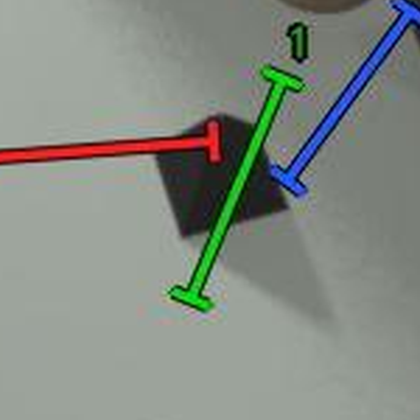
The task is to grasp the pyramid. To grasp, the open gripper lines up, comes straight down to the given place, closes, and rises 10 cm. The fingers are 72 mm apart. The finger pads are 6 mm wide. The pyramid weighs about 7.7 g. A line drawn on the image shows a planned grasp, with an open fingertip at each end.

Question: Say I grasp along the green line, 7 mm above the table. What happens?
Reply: It slips out of the fingers as they lift.
